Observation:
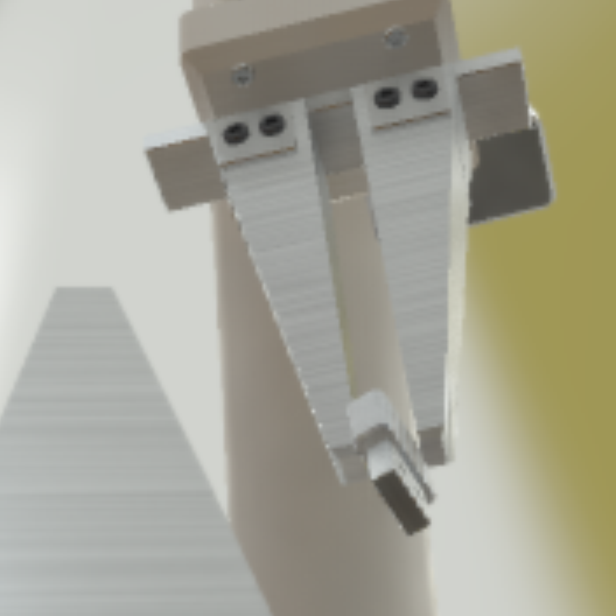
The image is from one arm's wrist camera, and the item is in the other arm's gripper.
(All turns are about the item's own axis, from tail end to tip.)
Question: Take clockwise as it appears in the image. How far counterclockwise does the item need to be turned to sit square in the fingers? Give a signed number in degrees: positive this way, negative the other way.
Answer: -18
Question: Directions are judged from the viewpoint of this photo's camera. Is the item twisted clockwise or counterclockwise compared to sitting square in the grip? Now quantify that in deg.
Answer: Counterclockwise, 18 degrees
